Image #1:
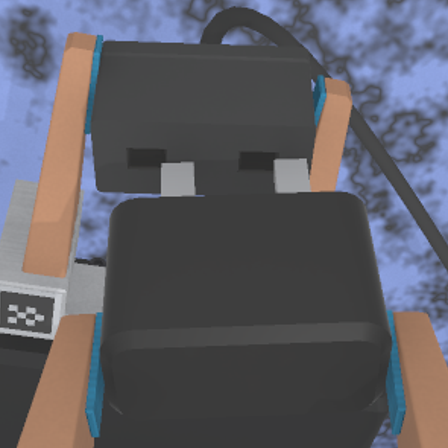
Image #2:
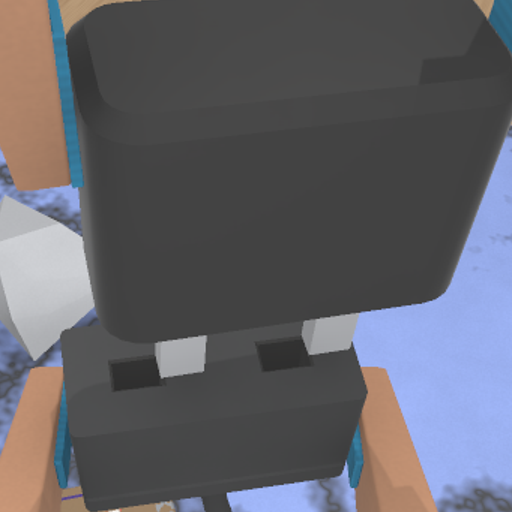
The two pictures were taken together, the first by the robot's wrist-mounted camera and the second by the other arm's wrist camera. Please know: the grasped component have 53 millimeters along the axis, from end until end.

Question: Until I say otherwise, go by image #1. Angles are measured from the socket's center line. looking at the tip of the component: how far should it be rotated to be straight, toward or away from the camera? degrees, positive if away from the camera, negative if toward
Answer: -3°
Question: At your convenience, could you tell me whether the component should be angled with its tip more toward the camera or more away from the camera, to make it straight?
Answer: Toward
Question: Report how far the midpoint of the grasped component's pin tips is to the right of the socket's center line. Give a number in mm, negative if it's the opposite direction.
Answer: 6.1
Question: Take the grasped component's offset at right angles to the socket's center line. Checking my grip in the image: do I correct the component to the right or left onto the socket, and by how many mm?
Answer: Left, 6.1 mm
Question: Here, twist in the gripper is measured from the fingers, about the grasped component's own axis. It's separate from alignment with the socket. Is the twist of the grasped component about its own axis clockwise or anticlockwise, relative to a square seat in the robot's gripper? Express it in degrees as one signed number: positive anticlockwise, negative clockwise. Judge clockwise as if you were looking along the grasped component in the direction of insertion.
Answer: 0
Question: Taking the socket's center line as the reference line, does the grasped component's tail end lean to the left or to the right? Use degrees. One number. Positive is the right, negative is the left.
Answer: 2
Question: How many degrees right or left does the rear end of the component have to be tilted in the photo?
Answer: 2° left.
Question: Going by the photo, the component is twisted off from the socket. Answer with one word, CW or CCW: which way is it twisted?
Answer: CCW
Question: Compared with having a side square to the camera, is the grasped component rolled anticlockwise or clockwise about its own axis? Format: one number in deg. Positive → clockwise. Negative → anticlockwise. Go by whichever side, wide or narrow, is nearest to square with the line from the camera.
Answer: 2
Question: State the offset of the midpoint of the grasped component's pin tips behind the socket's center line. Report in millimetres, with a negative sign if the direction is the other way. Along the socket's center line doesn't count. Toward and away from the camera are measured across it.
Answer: 0.4
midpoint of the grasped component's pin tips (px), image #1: (234, 167)
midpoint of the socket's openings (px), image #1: (202, 160)
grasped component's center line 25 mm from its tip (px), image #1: (239, 257)
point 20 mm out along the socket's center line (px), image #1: (200, 234)
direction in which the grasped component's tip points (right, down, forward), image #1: [-0.04, -0.73, 0.68]
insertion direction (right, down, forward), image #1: [0.00, -0.77, 0.64]
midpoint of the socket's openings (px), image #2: (211, 363)
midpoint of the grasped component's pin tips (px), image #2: (253, 354)
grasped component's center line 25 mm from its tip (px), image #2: (269, 234)
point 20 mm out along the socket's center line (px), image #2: (215, 278)
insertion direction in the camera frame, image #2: [-0.02, 0.56, 0.83]
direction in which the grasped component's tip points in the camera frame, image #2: [-0.04, 0.61, 0.79]
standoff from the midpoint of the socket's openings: 1.3 mm
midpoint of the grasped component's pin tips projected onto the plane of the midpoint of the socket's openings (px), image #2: (252, 359)
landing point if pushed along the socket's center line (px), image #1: (234, 162)
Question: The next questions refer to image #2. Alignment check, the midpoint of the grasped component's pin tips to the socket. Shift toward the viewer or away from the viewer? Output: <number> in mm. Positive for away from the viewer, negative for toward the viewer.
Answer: -1.2
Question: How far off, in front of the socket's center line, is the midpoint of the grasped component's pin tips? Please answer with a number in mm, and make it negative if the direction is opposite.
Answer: -1.2
